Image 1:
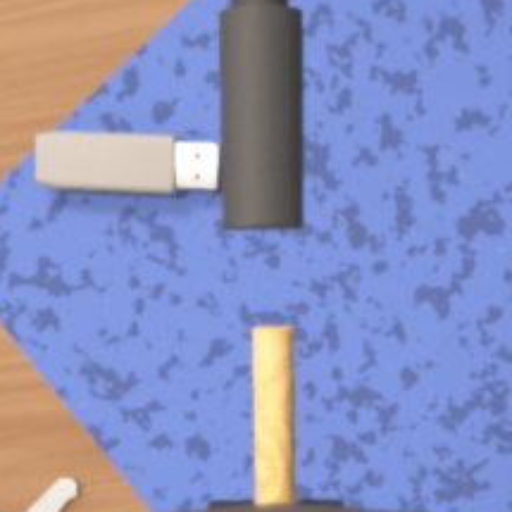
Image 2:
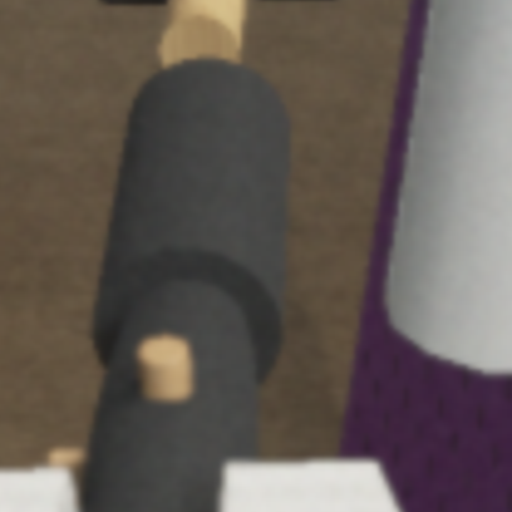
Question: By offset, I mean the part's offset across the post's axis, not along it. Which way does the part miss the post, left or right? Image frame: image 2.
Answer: right
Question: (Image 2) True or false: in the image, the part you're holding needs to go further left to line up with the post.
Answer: True
